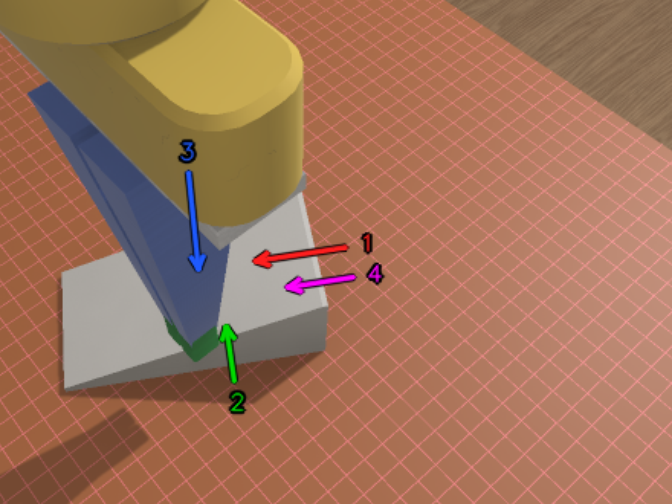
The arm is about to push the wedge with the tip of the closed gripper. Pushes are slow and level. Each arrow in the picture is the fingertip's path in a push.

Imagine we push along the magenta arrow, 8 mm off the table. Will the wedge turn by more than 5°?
No

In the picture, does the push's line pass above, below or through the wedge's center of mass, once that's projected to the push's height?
Through it

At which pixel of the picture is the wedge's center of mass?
[222, 291]

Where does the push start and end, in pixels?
From [353, 277] to [288, 287]
